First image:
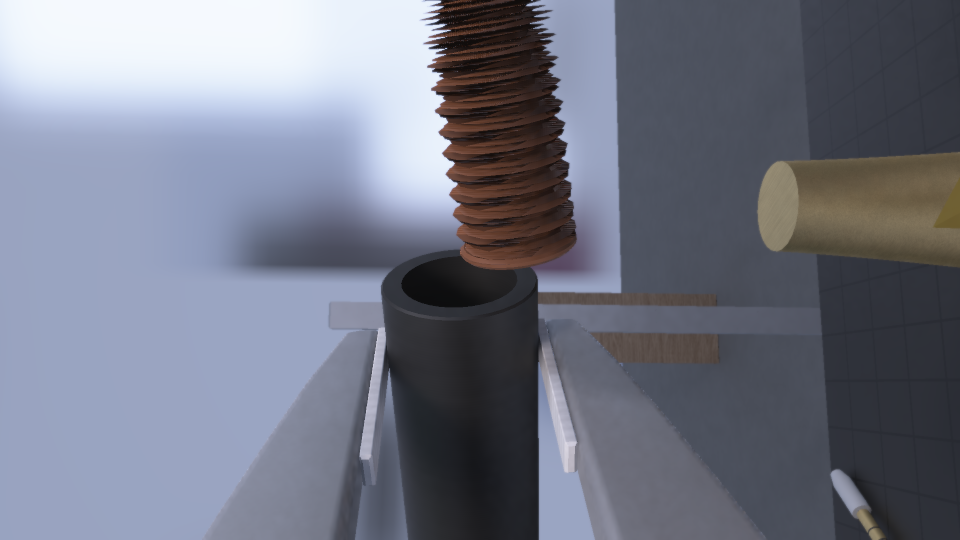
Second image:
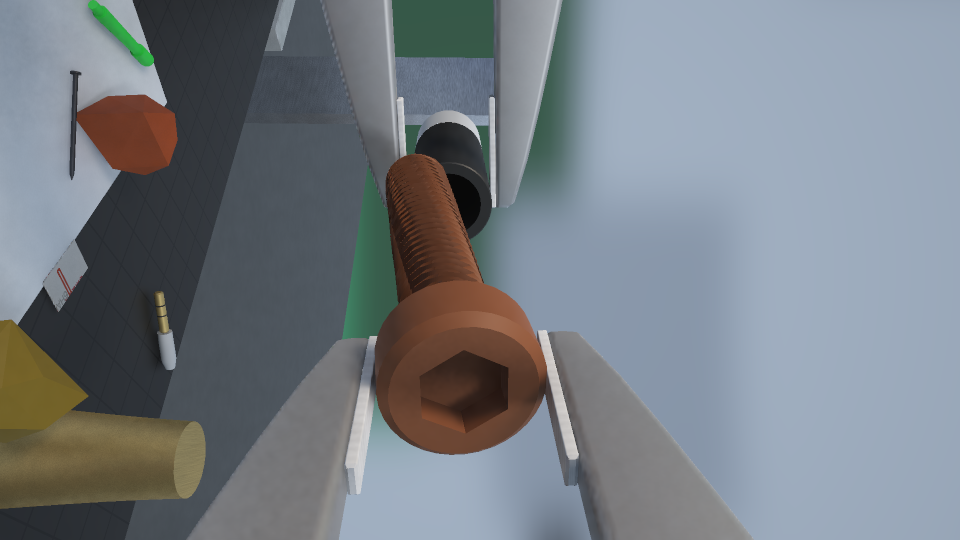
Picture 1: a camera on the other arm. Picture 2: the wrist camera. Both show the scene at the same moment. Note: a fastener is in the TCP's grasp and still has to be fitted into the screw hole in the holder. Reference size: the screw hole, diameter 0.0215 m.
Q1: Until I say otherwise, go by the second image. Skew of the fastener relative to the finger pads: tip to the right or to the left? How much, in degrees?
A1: Left, 6.4°

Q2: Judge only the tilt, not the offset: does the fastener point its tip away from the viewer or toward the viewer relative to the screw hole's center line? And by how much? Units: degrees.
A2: Toward, 3.3°

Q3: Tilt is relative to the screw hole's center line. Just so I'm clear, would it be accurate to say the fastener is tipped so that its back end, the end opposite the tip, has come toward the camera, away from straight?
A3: No

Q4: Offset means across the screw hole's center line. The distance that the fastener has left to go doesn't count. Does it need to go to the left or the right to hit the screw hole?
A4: right

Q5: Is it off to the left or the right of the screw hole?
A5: left

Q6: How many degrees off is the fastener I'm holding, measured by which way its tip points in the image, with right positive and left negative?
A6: -6.8°

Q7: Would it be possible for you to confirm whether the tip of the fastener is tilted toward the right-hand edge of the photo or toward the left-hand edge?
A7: It is tilted toward the left-hand edge.

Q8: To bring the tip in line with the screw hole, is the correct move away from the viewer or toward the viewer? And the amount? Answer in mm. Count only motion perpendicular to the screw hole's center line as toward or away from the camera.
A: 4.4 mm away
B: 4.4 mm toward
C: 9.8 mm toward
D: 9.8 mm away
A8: D

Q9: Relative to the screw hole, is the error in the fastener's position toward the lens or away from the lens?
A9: Toward the lens
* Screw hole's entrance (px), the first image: (459, 279)
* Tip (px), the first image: (519, 248)
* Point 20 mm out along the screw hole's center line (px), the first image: (453, 176)
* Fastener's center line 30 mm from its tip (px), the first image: (492, 62)
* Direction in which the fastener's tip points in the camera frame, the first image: [0.15, 0.92, 0.36]
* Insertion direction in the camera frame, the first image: [0.04, 0.90, 0.43]
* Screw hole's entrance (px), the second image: (449, 204)
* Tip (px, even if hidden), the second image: (415, 182)
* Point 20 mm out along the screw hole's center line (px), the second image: (449, 223)
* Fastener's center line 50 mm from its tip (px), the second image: (430, 246)
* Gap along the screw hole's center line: 10.5 mm
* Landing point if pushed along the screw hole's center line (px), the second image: (417, 174)
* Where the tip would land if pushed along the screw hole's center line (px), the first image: (520, 304)
